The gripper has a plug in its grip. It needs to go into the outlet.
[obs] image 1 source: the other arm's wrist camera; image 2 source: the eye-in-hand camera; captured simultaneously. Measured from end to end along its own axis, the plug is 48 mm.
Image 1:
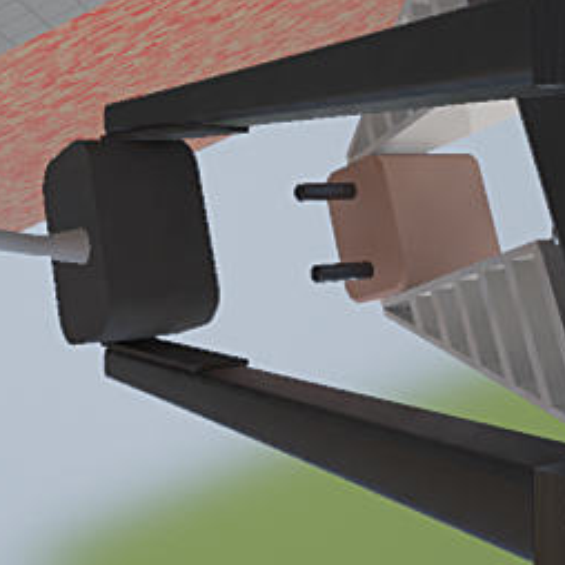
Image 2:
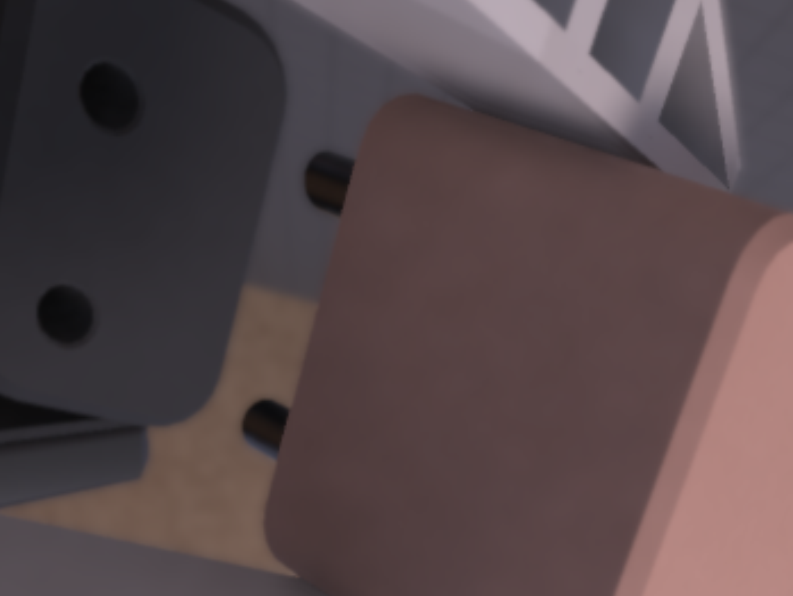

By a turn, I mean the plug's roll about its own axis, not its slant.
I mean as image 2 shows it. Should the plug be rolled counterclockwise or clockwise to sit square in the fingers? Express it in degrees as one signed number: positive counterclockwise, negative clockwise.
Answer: -2

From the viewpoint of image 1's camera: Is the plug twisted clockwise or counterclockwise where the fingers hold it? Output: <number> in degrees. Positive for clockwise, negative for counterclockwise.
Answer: 2

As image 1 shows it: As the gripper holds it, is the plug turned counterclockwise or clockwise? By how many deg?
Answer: 2 degrees clockwise

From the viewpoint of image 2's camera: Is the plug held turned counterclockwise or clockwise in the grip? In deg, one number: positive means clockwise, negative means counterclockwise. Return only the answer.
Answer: -2
